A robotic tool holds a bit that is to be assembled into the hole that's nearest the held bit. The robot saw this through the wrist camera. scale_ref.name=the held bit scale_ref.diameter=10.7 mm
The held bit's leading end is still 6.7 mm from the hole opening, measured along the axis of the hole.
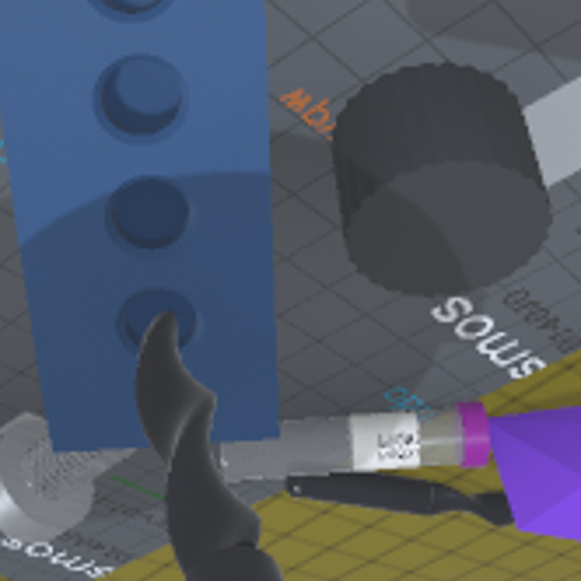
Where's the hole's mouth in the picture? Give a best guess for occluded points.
[160, 325]
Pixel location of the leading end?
[158, 342]
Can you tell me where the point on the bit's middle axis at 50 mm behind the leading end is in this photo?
[224, 557]
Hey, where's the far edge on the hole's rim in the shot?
[159, 357]
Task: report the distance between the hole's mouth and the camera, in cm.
17.5 cm
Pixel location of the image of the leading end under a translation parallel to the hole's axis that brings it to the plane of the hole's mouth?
[159, 320]
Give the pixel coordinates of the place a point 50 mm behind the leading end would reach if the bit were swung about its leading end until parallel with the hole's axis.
[149, 566]
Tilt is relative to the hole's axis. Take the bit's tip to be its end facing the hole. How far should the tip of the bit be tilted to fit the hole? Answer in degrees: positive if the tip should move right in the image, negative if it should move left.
+9°
